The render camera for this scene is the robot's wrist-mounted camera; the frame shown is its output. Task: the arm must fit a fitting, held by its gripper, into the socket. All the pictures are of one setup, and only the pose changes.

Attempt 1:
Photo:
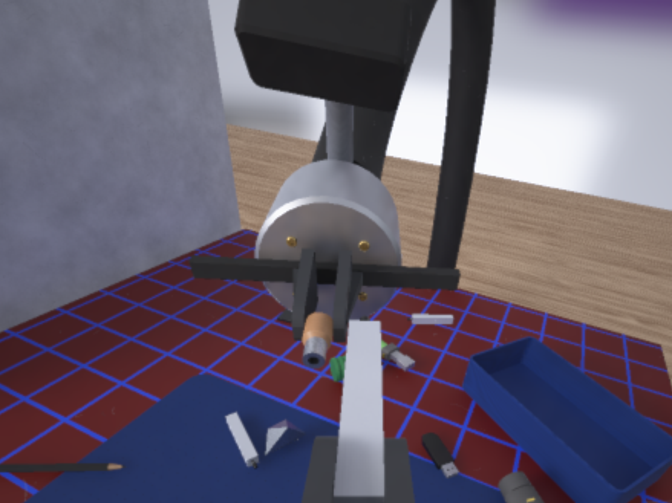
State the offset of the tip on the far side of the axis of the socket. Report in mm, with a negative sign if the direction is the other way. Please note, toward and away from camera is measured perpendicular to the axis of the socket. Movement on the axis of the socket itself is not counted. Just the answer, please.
-22.9

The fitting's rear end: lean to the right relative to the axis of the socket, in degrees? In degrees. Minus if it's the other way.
-0.4

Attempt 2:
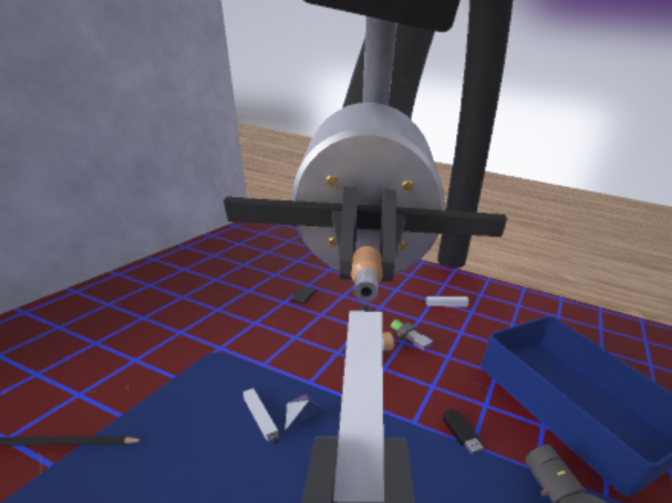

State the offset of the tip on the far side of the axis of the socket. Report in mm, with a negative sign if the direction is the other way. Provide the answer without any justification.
0.0

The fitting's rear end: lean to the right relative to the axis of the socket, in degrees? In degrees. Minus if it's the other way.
0.0

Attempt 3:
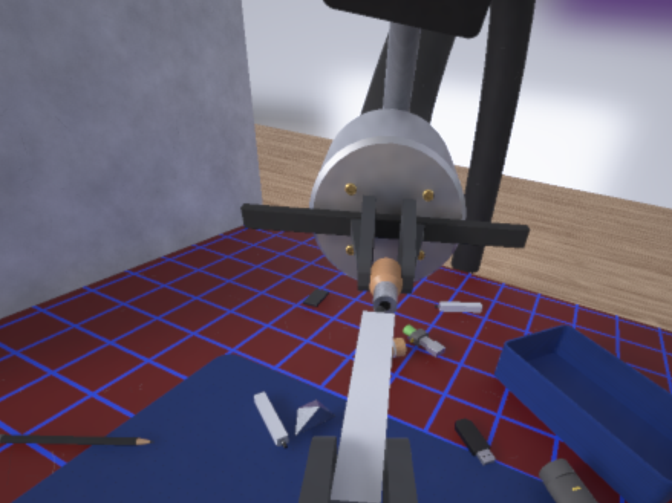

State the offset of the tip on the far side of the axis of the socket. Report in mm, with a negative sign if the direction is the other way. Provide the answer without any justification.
-0.5

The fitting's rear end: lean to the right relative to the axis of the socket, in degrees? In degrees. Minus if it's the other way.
-2.6

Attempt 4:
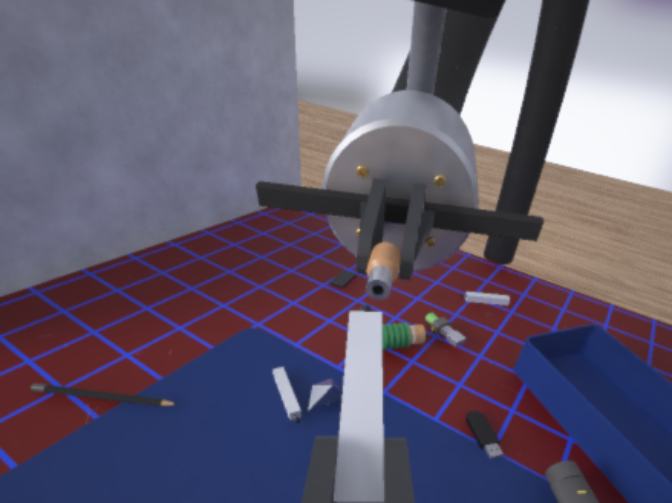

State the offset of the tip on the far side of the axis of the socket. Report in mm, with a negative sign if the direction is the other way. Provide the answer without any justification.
2.5

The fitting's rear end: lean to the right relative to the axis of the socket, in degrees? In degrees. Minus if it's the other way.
7.9

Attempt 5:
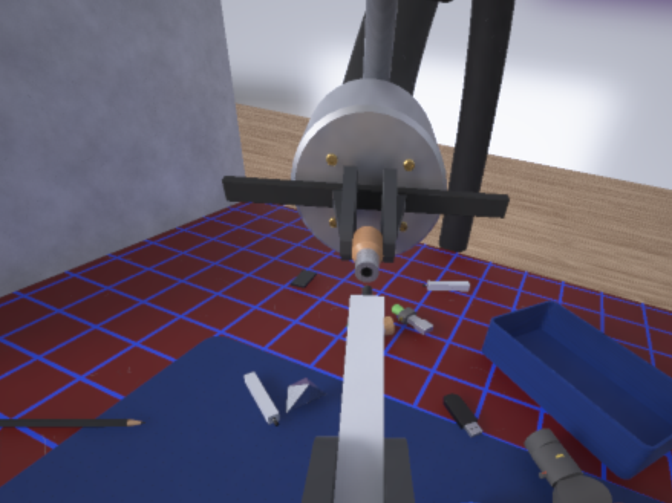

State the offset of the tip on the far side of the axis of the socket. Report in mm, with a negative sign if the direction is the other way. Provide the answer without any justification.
-3.2

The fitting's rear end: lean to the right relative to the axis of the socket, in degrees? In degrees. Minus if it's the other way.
-0.3

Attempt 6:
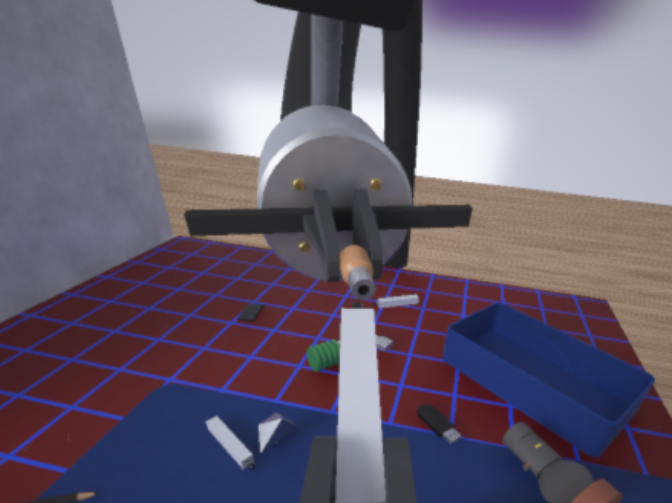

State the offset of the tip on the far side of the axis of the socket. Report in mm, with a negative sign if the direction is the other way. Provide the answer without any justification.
-0.8

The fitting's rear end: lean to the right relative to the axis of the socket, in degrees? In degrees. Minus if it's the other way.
-9.4

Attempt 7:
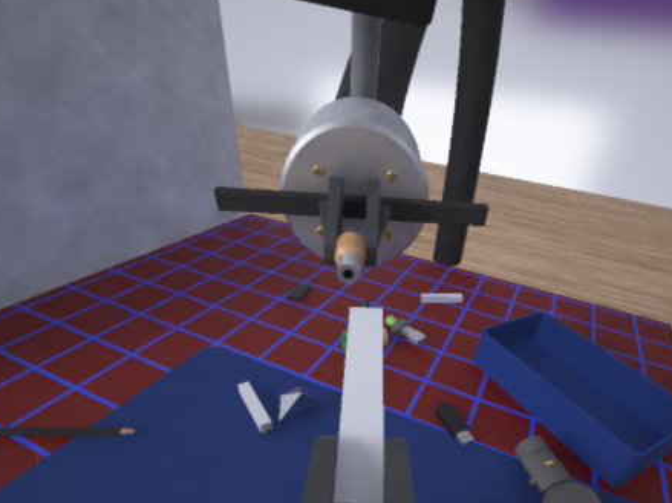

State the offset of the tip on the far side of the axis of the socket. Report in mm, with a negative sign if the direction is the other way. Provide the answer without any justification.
-1.3

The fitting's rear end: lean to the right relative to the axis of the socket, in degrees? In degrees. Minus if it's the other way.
-0.1

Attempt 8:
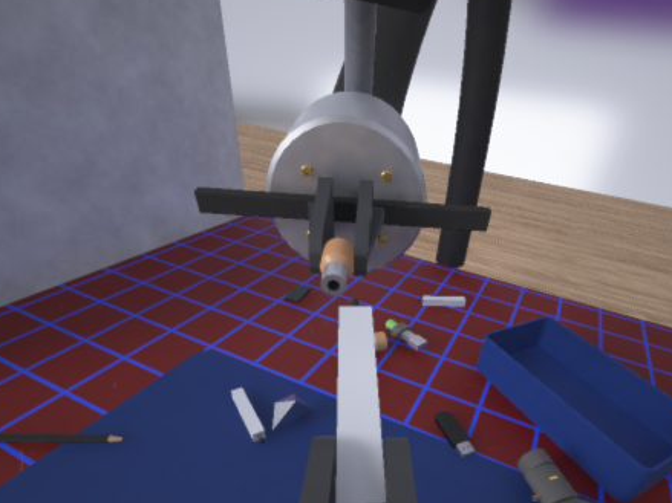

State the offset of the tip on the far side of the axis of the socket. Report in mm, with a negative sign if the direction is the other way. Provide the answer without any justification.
1.8

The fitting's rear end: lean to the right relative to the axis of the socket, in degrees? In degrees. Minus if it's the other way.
4.6
